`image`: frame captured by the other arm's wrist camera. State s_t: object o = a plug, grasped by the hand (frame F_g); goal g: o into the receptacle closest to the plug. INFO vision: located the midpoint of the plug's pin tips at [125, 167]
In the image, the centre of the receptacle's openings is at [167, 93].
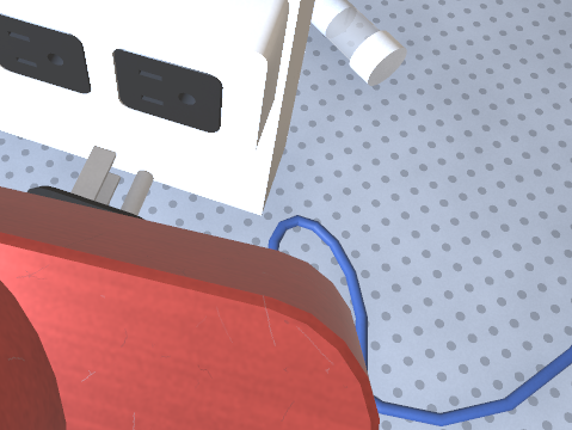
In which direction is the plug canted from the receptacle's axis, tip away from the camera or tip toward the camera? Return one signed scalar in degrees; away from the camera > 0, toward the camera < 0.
0.0

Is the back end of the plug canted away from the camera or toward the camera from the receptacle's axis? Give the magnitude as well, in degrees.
0.0 deg

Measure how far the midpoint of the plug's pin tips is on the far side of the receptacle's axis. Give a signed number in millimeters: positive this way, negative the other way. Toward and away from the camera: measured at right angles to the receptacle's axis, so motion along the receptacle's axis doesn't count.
-5.3

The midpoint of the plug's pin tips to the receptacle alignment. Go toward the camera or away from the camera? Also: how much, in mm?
Away, 5.3 mm

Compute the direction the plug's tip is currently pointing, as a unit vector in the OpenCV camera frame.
[0.35, -0.79, 0.51]

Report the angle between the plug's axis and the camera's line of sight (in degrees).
64.6 deg

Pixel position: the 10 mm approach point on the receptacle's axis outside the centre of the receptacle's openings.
[155, 120]

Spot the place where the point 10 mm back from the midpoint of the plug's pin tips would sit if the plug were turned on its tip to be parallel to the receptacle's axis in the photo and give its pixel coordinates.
[111, 199]

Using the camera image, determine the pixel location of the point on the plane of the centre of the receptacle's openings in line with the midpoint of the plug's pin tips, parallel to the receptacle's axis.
[165, 81]

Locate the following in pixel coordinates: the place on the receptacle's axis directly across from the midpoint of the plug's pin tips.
[128, 177]
